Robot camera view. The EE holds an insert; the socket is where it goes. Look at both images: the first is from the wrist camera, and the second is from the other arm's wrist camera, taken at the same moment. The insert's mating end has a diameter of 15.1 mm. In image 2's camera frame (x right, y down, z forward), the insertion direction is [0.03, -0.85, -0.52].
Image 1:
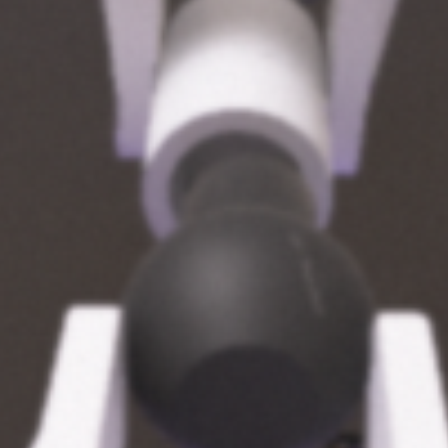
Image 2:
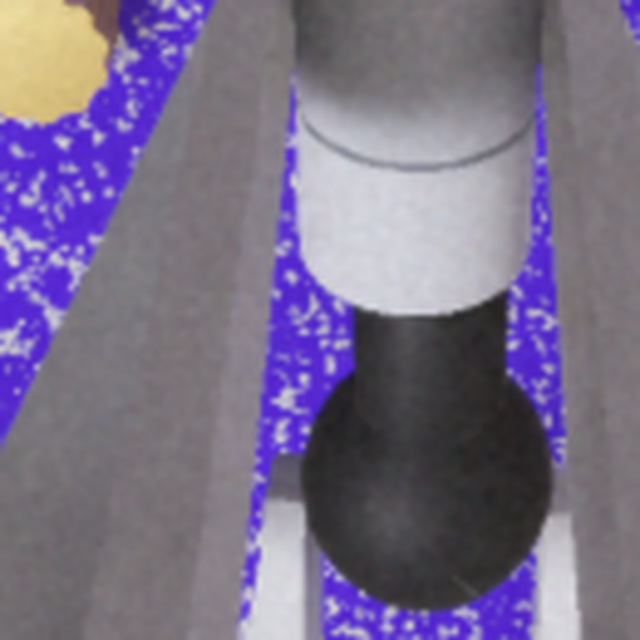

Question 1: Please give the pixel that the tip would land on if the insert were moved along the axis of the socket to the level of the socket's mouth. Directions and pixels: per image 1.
(252, 197)

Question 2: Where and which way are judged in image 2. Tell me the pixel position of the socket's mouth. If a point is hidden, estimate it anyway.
(415, 237)

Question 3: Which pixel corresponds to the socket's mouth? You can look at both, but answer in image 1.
(237, 194)

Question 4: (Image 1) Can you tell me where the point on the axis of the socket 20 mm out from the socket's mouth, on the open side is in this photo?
(234, 279)

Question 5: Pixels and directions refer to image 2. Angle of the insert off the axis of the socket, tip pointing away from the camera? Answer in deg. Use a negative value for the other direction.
0

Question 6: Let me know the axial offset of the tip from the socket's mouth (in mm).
4

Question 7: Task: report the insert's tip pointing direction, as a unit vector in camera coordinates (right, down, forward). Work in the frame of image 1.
[-0.04, -0.53, 0.85]

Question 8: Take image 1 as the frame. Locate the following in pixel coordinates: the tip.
(251, 213)

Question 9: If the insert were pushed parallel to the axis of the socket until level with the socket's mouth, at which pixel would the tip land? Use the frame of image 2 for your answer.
(432, 236)

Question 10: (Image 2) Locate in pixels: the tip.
(432, 269)

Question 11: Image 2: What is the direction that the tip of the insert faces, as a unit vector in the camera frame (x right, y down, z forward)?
[0.03, -0.85, -0.52]

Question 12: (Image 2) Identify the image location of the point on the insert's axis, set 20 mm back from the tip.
(428, 422)

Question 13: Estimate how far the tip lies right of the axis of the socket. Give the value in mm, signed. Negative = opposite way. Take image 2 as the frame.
2

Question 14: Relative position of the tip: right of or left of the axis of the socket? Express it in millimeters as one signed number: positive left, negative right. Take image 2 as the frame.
-2

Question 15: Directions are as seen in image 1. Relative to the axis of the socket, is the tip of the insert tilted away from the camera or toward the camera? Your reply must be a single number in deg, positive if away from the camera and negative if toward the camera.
0

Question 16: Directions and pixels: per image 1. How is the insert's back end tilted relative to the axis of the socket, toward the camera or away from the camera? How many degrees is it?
0°
